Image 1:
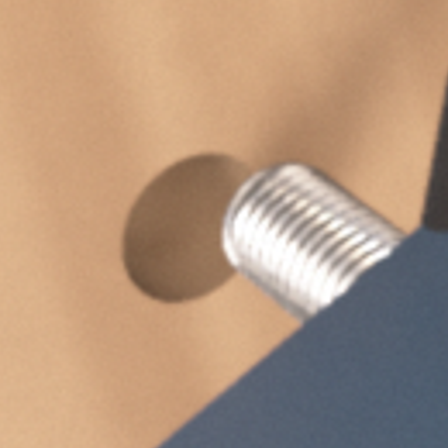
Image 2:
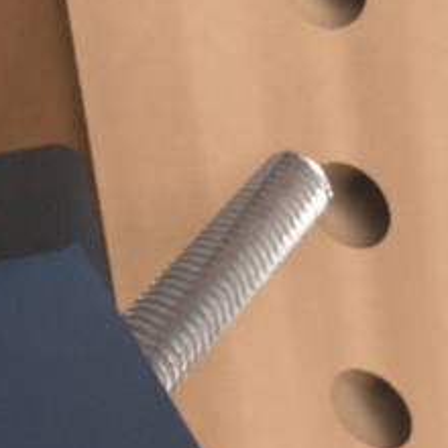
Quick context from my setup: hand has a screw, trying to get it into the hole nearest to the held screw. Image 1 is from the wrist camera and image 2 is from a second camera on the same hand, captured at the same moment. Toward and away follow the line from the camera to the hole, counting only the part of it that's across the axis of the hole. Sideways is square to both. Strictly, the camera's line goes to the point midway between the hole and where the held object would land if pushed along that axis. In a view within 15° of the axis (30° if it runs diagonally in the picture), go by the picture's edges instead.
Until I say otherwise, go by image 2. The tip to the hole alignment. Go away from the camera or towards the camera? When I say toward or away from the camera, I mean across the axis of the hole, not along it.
Towards
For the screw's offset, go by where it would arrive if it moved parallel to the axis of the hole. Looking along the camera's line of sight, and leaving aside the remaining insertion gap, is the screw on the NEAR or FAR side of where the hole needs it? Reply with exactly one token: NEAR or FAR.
FAR
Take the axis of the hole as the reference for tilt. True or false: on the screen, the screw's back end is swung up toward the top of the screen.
False
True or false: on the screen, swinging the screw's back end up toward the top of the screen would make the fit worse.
False
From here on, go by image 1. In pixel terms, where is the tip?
(278, 218)
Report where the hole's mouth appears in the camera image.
(194, 228)
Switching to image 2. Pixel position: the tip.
(298, 182)
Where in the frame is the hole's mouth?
(347, 205)
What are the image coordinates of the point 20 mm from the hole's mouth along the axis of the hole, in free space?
(119, 418)
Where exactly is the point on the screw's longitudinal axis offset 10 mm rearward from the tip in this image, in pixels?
(204, 288)
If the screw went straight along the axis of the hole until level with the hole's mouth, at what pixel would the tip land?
(300, 179)
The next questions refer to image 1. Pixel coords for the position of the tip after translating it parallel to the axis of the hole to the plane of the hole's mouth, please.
(273, 214)
